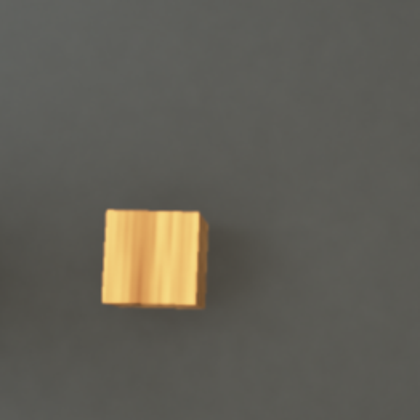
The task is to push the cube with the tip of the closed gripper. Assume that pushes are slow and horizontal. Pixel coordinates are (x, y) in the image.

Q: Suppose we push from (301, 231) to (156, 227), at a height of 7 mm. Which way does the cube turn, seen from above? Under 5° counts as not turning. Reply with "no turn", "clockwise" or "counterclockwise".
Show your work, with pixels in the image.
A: In the image, it goes mostly left.
The center of mass is at (158, 261).
The push's line passes above the center of mass.
Pushing left, above the center of mass, turns it counterclockwise.
Answer: counterclockwise
